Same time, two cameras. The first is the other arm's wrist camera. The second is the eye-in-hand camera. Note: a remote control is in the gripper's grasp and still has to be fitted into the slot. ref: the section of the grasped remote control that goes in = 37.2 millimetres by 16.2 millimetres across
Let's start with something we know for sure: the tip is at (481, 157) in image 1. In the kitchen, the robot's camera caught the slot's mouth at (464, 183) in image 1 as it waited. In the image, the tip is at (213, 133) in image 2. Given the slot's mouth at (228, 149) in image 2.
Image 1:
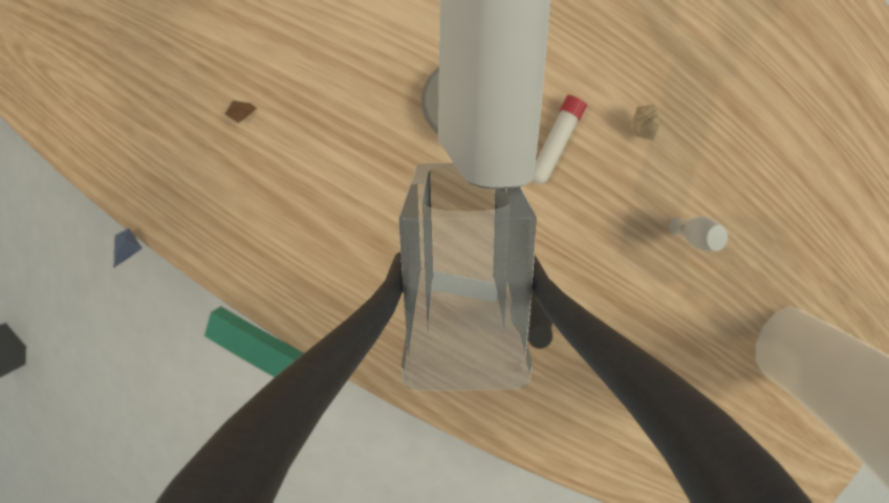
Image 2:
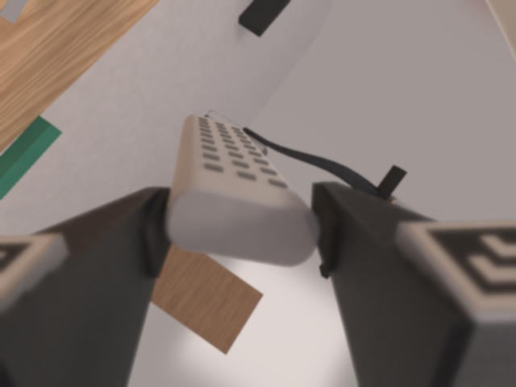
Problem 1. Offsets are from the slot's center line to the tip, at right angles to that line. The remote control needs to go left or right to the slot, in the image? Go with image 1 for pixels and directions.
Left
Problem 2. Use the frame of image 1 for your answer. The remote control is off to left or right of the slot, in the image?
Right
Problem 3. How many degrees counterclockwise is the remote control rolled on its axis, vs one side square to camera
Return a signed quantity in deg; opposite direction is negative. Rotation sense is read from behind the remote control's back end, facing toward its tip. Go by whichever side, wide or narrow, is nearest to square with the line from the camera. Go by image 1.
18
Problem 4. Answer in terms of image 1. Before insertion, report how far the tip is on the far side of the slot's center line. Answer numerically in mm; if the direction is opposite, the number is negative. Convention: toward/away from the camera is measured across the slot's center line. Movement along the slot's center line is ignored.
13
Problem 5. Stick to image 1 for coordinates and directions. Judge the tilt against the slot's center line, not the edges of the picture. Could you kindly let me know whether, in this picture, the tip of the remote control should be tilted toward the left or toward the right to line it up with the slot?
The tip should be tilted toward the right.
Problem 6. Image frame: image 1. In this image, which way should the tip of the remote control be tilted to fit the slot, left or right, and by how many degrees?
Right, 3 degrees
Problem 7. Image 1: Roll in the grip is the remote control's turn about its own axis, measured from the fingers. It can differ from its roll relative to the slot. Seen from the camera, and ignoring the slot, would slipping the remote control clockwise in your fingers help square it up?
No
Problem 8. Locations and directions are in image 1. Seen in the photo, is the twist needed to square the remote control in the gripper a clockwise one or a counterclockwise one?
It's a counterclockwise twist.
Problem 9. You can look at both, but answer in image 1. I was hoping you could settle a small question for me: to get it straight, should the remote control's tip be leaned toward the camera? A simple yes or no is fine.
Yes
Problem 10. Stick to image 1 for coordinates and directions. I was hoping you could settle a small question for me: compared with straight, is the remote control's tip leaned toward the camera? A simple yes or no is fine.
No
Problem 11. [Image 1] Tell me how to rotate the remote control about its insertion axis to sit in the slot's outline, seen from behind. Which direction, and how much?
Clockwise, 13 degrees
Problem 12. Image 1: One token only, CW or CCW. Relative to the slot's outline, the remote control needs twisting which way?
CW
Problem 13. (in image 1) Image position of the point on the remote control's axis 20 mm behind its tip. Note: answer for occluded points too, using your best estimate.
(485, 77)
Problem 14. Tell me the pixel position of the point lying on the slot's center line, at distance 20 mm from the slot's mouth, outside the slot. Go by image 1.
(463, 91)
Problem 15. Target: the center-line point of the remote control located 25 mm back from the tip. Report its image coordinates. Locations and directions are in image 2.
(216, 141)
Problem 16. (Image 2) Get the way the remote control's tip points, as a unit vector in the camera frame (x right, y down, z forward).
[-0.19, -0.35, 0.92]
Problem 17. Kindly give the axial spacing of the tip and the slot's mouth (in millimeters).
3 mm
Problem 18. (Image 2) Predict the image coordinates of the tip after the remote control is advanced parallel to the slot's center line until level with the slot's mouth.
(214, 132)
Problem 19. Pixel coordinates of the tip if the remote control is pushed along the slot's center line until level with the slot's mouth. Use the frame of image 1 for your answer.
(481, 170)
